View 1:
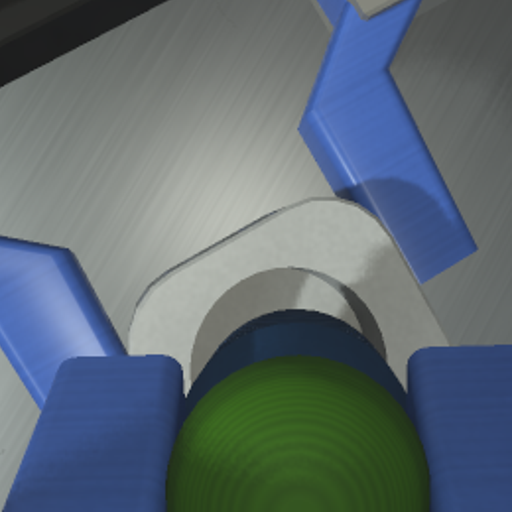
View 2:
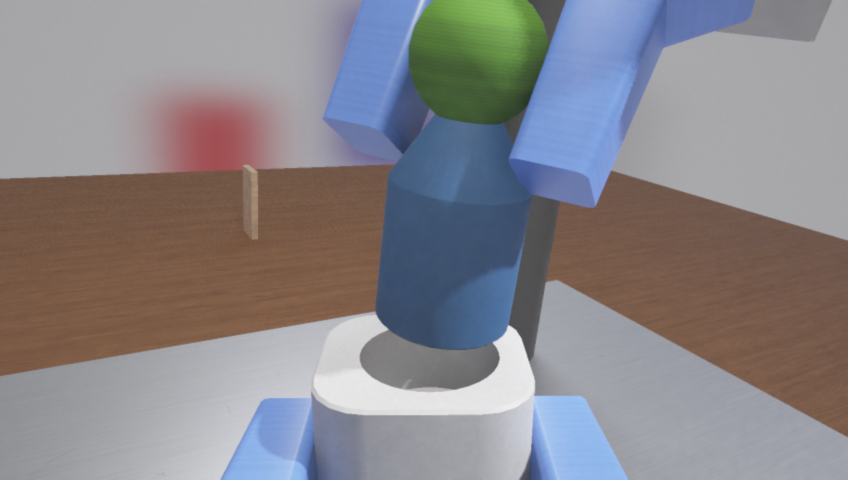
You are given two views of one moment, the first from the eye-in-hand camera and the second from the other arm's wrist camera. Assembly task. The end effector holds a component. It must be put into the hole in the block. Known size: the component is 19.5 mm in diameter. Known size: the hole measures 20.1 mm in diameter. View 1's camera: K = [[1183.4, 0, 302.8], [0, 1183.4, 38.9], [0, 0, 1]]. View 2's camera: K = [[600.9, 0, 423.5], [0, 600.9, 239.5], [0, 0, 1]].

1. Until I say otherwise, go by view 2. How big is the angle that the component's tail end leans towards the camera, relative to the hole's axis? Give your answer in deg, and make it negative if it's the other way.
+2.4

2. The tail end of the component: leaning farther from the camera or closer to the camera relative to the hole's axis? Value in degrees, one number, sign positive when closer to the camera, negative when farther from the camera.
+2.4

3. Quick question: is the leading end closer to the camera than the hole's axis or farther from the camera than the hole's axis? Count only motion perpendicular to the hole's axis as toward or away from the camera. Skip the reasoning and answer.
Farther

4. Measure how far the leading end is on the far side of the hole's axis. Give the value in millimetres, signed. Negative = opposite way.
+3.3

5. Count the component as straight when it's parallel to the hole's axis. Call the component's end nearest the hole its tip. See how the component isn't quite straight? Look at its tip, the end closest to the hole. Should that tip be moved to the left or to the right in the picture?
Right

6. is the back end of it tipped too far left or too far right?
right
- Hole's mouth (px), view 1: (289, 368)
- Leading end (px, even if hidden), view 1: (296, 411)
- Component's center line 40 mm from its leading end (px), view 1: (298, 502)
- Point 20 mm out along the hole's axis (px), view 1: (319, 388)
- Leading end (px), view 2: (441, 316)
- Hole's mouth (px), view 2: (429, 353)
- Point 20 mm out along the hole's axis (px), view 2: (429, 220)
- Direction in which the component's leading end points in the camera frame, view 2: [-0.12, 0.93, 0.35]
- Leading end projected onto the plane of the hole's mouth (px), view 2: (441, 343)
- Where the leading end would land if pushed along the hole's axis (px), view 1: (290, 406)
